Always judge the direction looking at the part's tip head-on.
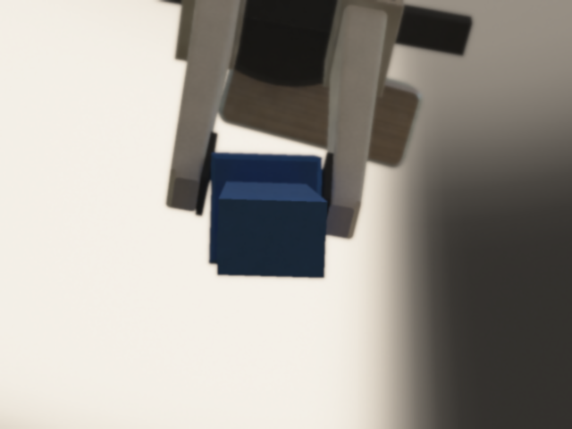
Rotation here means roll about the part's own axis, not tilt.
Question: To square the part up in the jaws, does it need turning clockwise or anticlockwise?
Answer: clockwise
